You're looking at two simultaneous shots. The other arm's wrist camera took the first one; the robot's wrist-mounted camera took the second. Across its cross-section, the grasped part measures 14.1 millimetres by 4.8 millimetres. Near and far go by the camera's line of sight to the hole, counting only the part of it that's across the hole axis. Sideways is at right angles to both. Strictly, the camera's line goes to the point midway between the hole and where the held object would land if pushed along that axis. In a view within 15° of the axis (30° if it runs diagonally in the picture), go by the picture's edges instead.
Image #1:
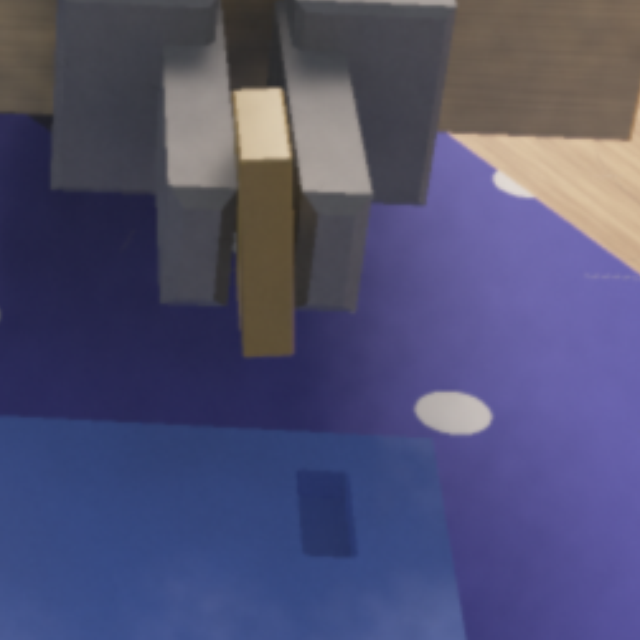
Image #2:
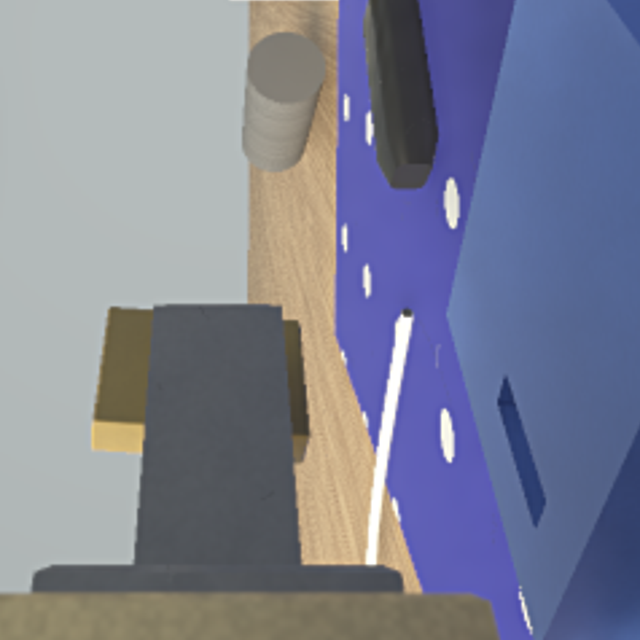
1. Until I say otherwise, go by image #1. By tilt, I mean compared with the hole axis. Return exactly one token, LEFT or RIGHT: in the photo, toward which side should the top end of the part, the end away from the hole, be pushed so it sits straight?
RIGHT
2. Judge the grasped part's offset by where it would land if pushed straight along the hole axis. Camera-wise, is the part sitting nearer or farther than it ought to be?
nearer
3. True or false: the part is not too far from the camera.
True
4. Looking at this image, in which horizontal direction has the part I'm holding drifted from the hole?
To the left.
